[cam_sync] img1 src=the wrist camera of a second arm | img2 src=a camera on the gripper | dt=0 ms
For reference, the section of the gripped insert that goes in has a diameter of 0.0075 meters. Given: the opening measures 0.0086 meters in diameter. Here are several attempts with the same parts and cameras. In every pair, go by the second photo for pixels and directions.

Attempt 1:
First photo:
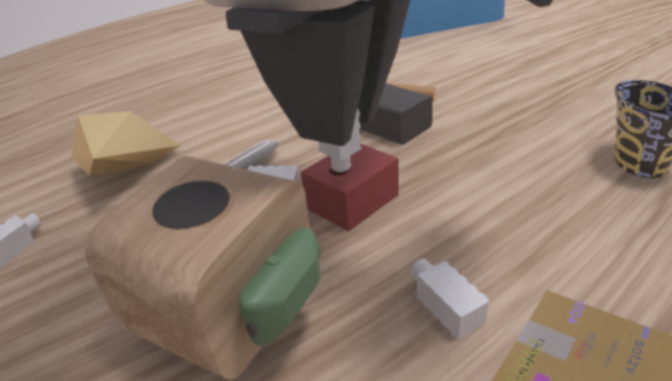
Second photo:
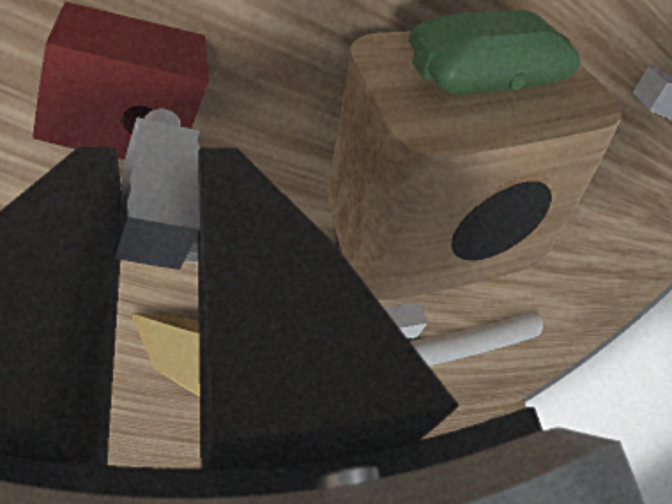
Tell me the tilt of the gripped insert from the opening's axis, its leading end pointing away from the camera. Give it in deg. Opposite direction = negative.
0
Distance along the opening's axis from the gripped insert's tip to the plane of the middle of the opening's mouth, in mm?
5.2 mm

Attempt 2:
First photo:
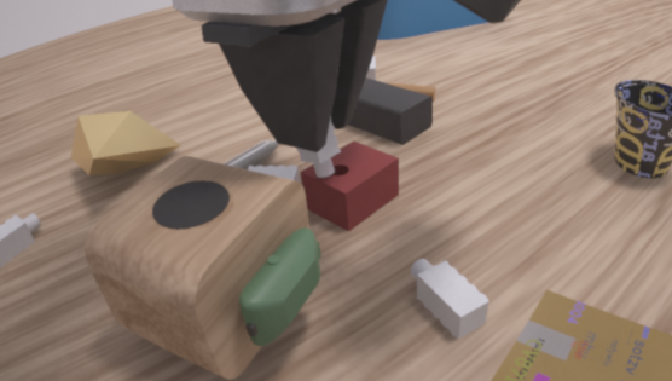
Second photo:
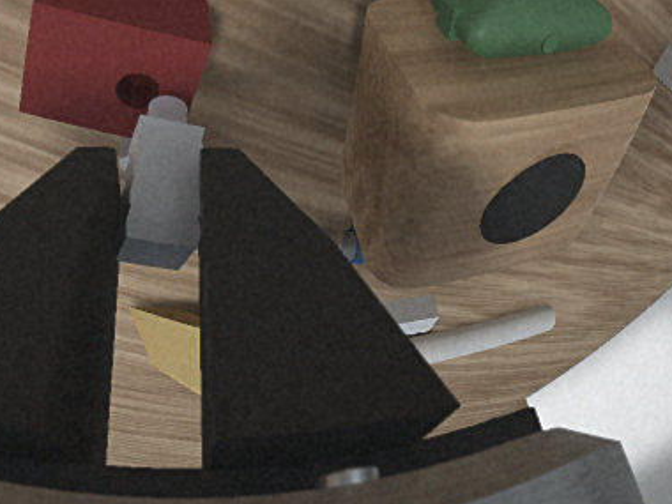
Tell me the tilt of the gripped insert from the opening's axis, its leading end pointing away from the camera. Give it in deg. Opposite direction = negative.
-14
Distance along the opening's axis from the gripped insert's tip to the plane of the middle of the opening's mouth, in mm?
1.1 mm

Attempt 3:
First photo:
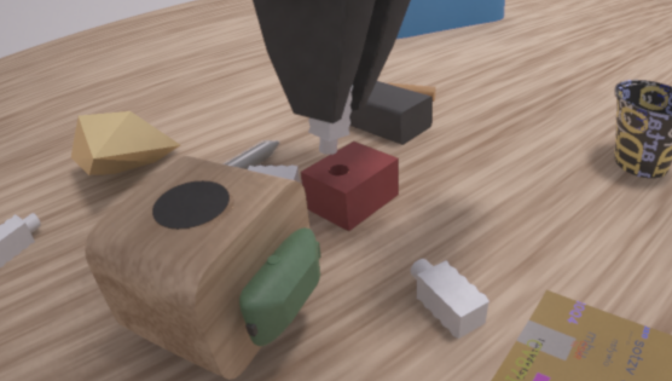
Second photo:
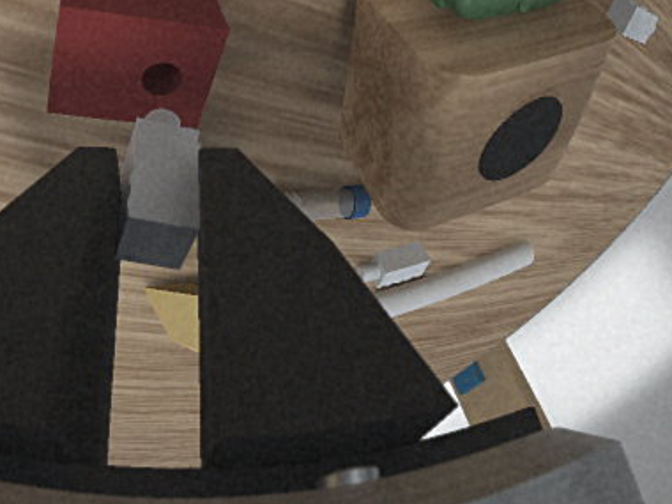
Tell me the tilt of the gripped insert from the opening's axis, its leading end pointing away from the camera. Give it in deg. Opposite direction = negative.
4
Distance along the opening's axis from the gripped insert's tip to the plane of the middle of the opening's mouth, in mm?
7.6 mm

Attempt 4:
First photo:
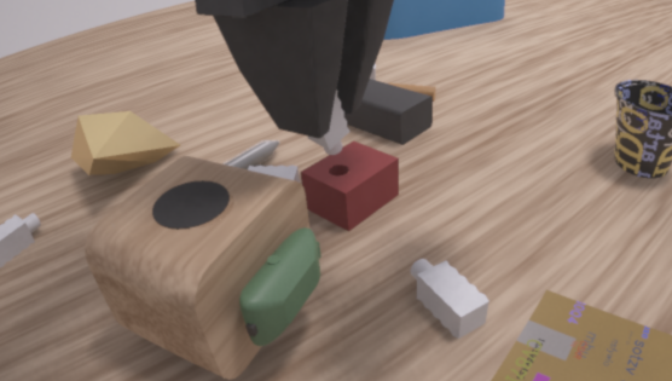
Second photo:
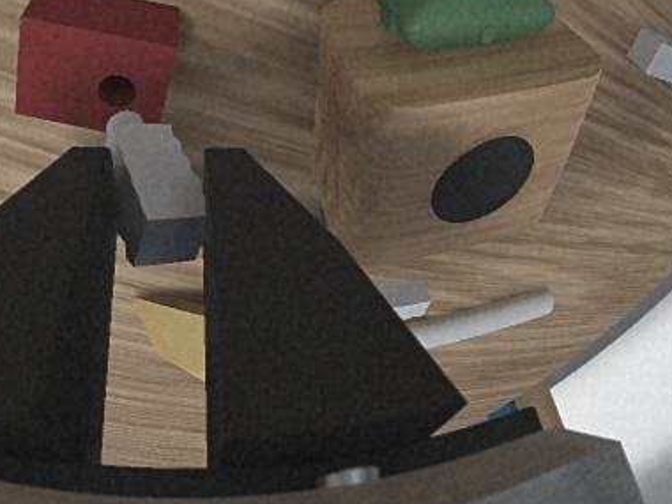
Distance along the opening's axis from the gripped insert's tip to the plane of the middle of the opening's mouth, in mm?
11.9 mm
